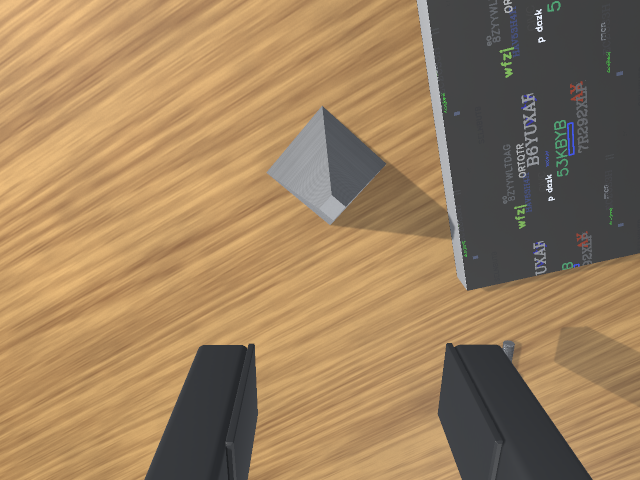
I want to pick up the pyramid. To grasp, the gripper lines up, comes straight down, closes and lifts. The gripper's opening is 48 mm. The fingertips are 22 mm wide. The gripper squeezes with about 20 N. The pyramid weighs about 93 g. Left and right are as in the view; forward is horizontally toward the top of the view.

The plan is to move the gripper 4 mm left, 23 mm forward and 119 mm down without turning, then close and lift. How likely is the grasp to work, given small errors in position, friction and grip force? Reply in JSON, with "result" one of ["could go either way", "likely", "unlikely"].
{"result": "likely"}

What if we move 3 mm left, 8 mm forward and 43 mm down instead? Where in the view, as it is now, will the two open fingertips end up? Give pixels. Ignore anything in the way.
(259, 278) and (399, 279)

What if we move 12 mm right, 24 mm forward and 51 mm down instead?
(304, 228) and (442, 229)
